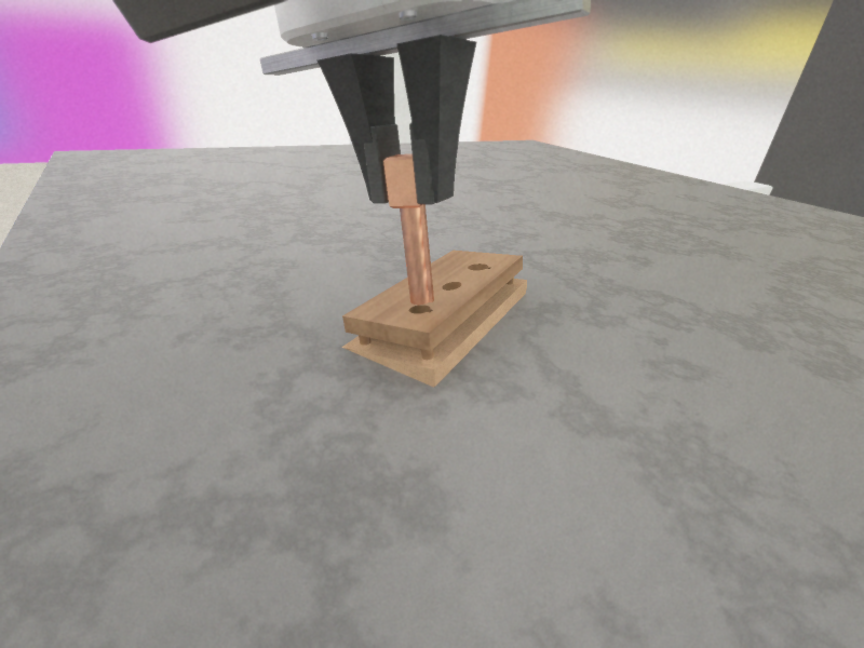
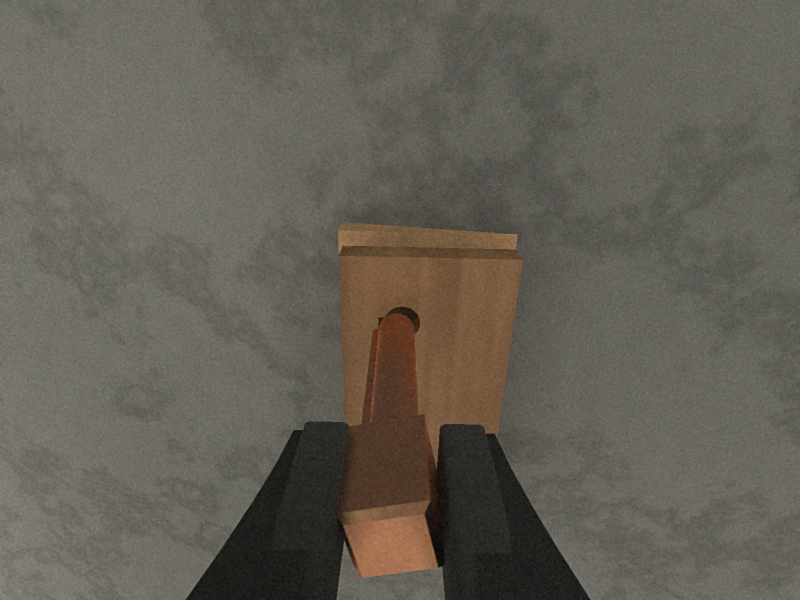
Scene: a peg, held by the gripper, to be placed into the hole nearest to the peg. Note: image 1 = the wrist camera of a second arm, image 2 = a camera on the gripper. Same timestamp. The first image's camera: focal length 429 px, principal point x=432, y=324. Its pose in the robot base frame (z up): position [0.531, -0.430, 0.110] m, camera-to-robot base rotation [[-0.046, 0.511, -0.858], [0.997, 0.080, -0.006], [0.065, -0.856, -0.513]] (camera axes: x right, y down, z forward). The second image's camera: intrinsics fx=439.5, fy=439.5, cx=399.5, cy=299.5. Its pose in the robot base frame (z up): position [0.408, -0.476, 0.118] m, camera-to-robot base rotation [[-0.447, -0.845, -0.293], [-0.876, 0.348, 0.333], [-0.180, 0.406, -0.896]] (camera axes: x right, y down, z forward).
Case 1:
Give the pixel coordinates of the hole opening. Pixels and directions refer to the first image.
x=419, y=309
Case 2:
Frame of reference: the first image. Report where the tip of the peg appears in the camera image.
x=420, y=300
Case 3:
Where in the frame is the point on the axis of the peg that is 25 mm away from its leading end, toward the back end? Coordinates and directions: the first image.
x=414, y=242
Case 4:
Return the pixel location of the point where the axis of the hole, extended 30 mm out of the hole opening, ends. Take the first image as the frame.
x=412, y=240
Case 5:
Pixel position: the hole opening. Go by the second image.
x=401, y=323
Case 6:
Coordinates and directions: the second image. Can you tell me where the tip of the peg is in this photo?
x=396, y=329
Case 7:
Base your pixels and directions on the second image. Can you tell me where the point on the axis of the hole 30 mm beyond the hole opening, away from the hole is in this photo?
x=402, y=395
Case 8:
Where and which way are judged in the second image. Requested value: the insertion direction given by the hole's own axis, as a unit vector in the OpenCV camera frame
[0.00, -0.42, 0.91]
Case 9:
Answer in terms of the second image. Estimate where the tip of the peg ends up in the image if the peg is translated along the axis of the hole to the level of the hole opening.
x=396, y=321
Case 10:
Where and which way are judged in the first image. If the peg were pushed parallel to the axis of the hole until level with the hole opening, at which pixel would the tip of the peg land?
x=421, y=310
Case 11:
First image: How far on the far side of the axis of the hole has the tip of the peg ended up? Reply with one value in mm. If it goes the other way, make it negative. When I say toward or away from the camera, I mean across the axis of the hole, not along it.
-1.2
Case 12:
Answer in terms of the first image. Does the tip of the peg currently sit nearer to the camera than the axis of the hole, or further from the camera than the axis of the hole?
Nearer
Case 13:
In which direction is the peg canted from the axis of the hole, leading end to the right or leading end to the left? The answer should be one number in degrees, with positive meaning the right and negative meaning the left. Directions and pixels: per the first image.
0
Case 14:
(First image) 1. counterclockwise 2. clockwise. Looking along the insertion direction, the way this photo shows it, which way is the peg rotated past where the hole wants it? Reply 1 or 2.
1
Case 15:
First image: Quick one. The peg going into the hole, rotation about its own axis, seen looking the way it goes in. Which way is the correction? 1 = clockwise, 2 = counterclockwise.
1
